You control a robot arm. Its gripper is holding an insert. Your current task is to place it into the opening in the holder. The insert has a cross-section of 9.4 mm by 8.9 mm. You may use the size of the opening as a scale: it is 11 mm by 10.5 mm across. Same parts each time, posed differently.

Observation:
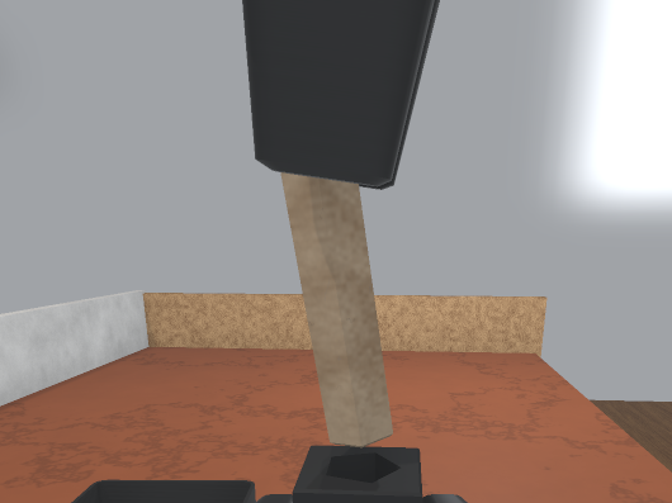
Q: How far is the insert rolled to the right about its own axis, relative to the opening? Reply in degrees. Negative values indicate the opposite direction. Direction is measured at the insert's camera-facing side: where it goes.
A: -14
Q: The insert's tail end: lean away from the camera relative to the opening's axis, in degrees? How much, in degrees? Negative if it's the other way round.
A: 0
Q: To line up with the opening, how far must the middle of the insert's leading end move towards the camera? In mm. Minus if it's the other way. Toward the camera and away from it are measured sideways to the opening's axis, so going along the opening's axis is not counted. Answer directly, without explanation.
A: 4
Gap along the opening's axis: 3 mm

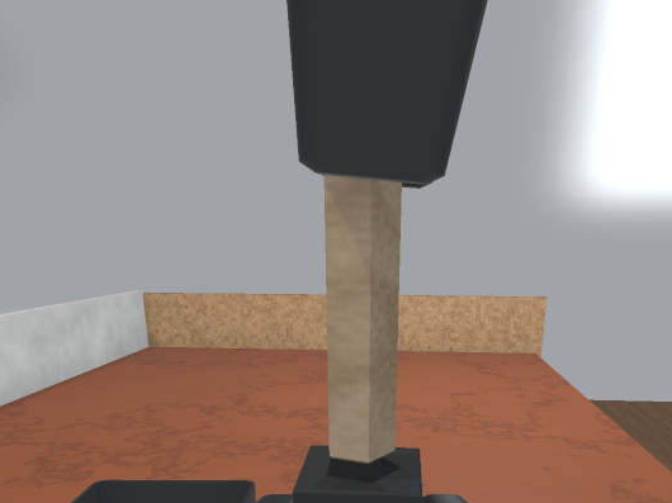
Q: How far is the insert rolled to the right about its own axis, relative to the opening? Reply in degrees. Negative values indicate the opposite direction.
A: 0
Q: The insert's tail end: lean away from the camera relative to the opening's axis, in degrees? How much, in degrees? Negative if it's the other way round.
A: 0
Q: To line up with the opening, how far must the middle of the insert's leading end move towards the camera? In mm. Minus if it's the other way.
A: -1
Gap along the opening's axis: 2 mm

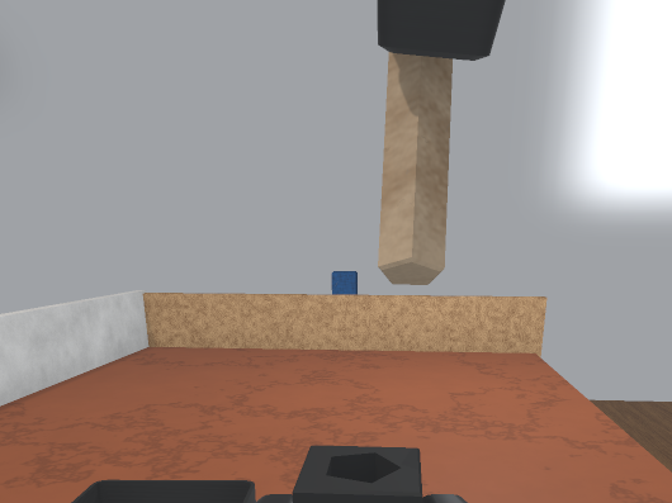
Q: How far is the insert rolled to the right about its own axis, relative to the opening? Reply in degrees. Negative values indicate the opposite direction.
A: -18
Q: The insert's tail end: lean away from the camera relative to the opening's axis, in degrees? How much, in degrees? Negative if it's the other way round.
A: 29
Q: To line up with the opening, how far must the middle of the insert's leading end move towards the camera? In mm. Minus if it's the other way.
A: 11
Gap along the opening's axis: 25 mm

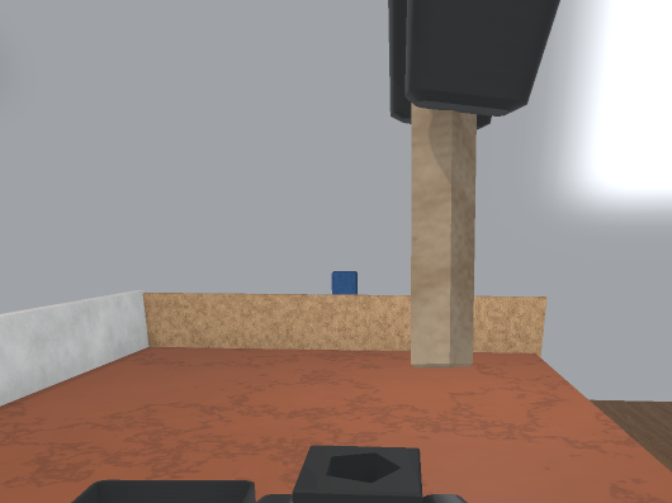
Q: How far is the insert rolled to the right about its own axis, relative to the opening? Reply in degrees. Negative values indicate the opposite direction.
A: -4
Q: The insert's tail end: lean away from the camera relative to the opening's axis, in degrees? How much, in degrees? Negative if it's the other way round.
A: 15
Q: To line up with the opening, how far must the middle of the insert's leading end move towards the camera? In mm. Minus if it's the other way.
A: 9
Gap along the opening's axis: 13 mm

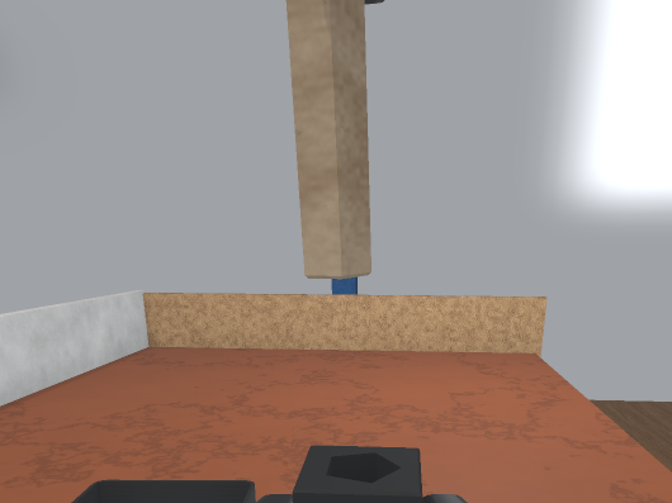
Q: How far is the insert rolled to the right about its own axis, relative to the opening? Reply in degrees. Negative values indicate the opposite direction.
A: -4
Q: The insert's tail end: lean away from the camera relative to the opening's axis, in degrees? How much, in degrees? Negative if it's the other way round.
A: 0
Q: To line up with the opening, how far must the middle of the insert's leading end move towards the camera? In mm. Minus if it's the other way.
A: 9
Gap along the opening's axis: 25 mm

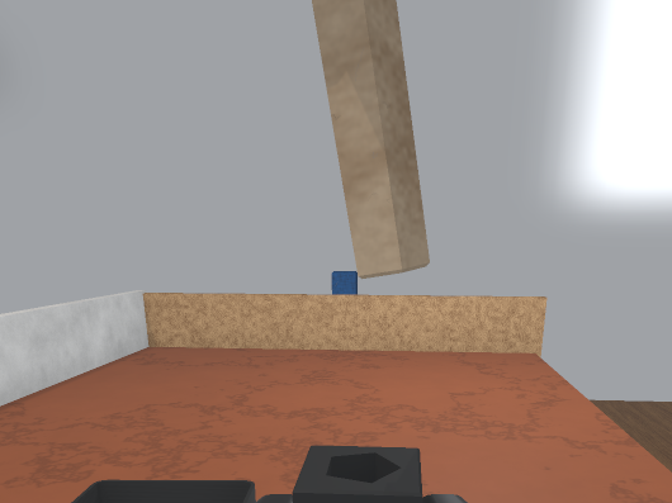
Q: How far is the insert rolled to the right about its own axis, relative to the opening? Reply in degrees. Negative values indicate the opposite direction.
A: -1
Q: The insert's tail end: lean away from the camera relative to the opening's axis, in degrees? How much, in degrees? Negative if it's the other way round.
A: 3
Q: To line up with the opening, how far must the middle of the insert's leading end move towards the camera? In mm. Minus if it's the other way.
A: 0
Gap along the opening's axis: 27 mm

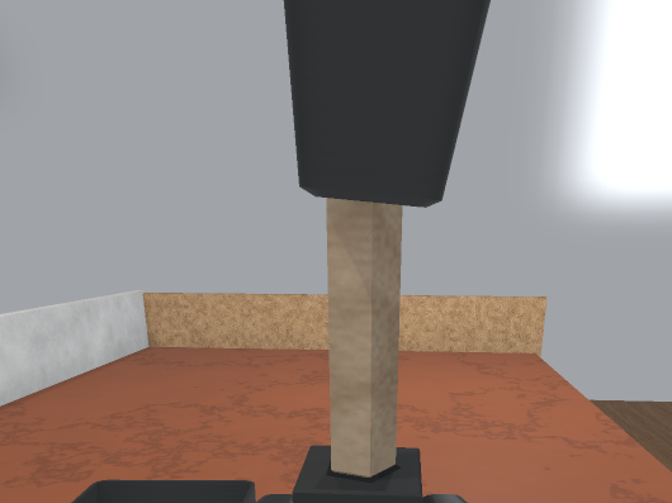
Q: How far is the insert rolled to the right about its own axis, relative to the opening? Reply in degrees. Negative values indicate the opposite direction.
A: 0
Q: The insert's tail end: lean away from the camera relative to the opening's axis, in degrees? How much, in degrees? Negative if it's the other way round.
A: 0
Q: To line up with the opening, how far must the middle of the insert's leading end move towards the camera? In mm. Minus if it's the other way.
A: 0
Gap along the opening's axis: 0 mm

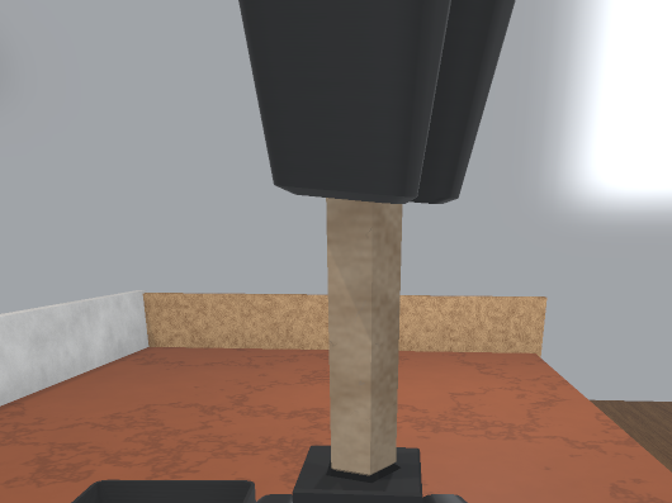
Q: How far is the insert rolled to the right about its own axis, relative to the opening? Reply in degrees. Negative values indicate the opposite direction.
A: 0
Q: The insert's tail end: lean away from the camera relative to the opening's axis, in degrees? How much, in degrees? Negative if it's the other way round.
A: 0
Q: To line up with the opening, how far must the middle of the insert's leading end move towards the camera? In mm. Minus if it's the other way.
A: 0
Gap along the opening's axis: 0 mm
